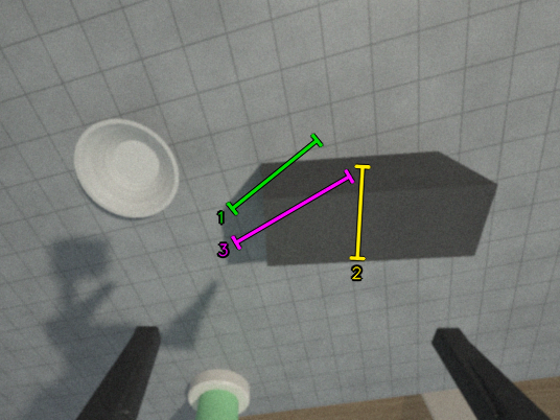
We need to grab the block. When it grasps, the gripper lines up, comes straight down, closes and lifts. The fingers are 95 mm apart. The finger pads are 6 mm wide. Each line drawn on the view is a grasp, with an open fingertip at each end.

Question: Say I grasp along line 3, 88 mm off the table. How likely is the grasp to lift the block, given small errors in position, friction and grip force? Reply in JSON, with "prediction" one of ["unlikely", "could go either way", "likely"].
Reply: {"prediction": "unlikely"}
